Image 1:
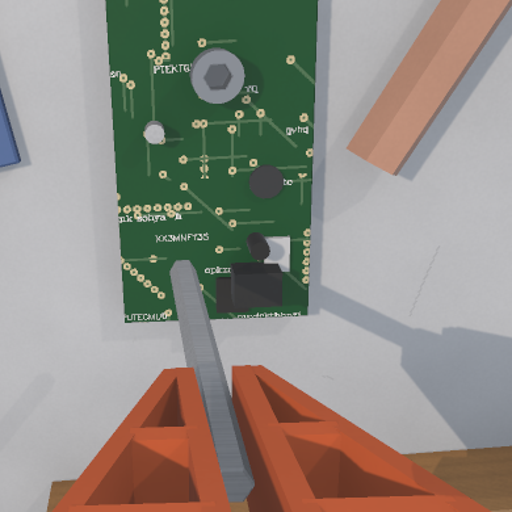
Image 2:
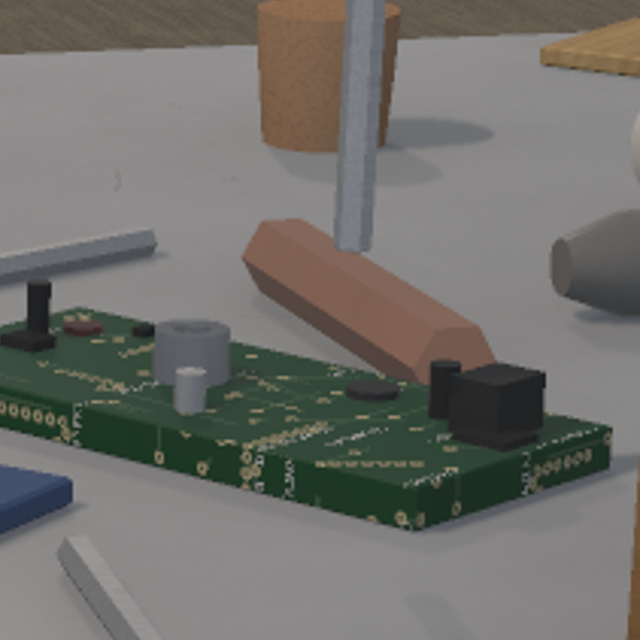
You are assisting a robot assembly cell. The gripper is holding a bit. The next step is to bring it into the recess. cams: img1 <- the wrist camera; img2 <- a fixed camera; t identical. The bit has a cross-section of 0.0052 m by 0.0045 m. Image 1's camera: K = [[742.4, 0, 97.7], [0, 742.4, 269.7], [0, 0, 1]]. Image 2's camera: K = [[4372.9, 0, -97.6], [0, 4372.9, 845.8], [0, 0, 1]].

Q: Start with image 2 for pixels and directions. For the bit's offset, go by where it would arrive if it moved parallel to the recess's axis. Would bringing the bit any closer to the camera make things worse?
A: Yes
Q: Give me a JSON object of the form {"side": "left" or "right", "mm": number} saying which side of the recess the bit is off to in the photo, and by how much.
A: {"side": "right", "mm": 21.6}
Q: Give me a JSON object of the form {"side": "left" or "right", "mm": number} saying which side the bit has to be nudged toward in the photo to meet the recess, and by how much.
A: {"side": "left", "mm": 21.6}
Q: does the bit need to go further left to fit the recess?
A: yes
